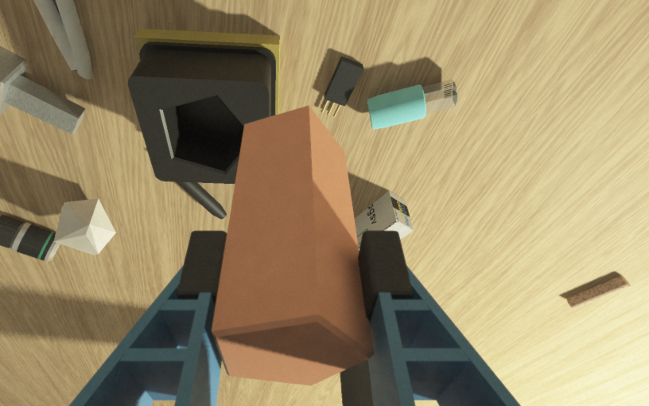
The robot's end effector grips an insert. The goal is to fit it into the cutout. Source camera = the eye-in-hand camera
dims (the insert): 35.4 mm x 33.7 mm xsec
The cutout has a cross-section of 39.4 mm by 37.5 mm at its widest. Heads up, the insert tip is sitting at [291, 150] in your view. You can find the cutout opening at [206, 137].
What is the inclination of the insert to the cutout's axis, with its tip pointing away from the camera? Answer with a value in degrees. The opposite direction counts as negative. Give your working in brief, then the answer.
If it were straight, the insert would be seen about 36° from end-on
It's seen about 36° from end-on
Its tail end leans 36 - 36 = 0°
Final answer: 0
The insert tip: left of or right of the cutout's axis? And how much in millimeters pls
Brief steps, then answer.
Tip at [291, 150], cutout at [206, 137]
Gap along the axis ≈ 34.2 mm
Pushed straight in, it lands at [291, 99]
Its miss has a component of 78.7 px right
Scale that way ≈ 2.38 px/mm
Offset = 78.7 / 2.38 = 33.1 mm
Final answer: right, 33.1 mm
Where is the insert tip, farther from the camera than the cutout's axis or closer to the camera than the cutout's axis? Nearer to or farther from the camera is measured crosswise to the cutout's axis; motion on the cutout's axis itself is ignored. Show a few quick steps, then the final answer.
Tip at [291, 150], cutout at [206, 137]
Gap along the axis ≈ 34.2 mm
Pushed straight in, it lands at [291, 99]
Its miss has a component of 53.9 px closer to the camera
Scale that way ≈ 2.05 px/mm
Offset = 53.9 / 2.05 = 26.3 mm
Final answer: closer
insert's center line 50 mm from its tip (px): [289, 266]
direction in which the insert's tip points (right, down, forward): [0.00, -0.75, 0.66]
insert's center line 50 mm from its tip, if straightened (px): [289, 266]
